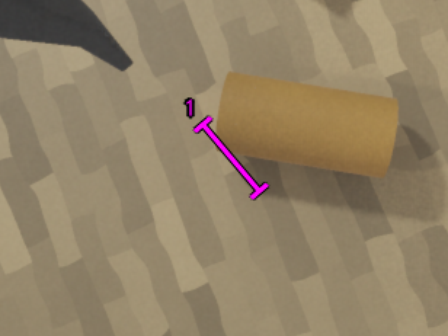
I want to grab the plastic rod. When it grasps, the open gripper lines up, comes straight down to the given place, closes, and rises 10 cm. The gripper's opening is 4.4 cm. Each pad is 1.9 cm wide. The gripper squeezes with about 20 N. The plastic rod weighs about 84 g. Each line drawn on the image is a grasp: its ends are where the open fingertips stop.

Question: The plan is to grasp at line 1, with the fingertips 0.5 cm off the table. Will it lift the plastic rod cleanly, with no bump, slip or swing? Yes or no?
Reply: No
